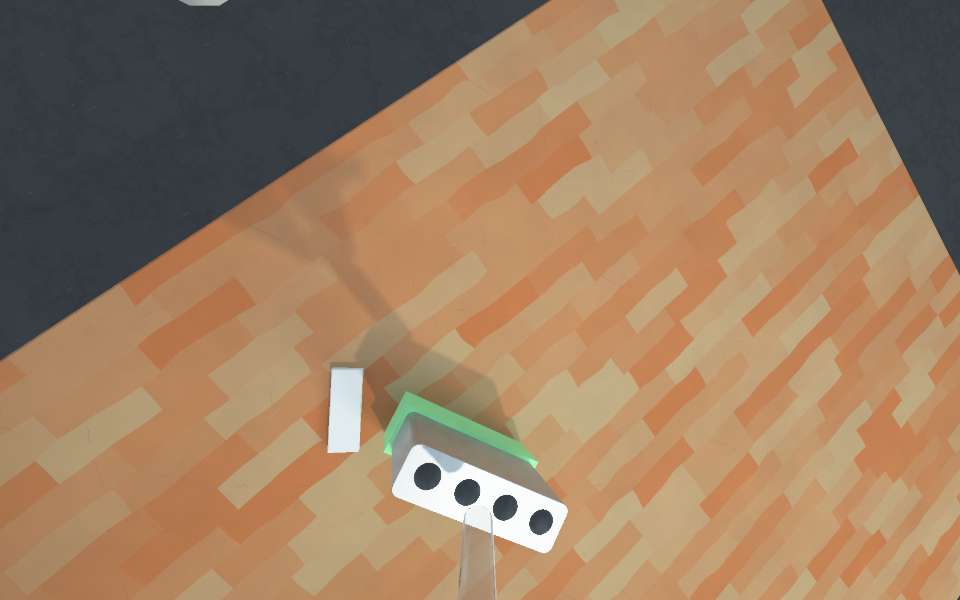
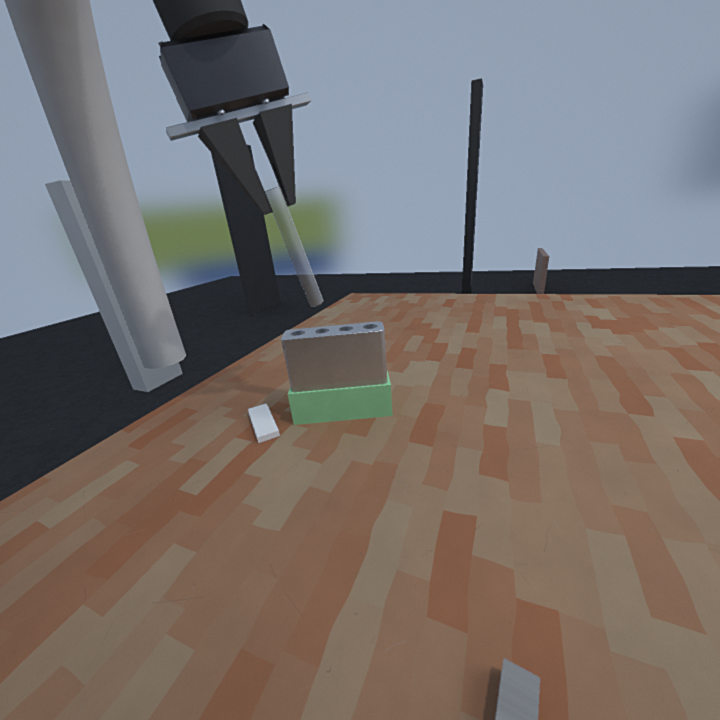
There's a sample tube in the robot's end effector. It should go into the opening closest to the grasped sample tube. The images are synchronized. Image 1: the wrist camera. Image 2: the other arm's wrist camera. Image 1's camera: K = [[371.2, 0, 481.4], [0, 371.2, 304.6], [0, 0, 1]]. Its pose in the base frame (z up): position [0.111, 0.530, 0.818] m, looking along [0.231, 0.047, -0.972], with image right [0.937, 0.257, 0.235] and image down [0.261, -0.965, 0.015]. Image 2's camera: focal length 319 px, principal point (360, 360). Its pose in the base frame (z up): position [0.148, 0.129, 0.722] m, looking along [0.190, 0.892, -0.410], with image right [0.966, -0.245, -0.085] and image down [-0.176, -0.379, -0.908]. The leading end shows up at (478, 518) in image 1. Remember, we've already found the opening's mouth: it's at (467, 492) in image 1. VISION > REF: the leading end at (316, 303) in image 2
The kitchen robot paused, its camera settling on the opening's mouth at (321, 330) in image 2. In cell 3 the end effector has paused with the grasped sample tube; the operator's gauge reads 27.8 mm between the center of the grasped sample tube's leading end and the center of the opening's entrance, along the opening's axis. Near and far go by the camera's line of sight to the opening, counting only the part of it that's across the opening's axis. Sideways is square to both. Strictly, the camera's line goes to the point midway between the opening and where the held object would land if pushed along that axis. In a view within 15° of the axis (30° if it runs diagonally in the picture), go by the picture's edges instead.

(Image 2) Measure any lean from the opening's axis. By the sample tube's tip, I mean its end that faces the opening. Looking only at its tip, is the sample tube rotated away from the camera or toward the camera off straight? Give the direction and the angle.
Away from the camera, 4°

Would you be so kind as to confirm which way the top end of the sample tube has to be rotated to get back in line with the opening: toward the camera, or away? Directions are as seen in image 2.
Away

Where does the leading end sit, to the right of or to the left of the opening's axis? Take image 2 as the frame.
left

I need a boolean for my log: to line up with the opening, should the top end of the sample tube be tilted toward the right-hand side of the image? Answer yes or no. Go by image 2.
yes

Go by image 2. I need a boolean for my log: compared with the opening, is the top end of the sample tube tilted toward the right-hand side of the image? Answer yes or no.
no

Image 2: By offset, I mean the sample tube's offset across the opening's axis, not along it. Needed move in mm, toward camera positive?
1.3 mm
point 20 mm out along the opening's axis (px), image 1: (475, 512)
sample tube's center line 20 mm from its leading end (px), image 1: (477, 545)
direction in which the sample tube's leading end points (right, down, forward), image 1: [0.00, 0.00, 1.00]
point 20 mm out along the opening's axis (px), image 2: (319, 311)
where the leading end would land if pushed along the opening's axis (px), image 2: (320, 330)
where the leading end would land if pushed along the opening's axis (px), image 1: (466, 489)
